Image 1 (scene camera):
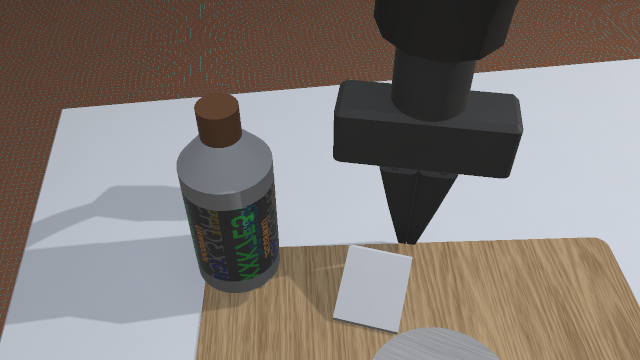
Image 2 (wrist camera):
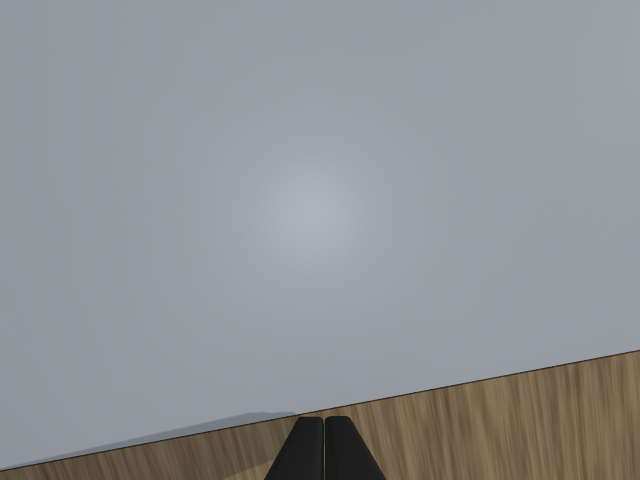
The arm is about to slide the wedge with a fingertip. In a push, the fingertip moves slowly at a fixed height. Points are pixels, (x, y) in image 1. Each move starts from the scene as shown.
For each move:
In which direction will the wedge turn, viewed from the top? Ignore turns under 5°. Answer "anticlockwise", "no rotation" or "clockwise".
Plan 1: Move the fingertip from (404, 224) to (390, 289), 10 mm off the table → clockwise
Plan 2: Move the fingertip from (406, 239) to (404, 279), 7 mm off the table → clockwise
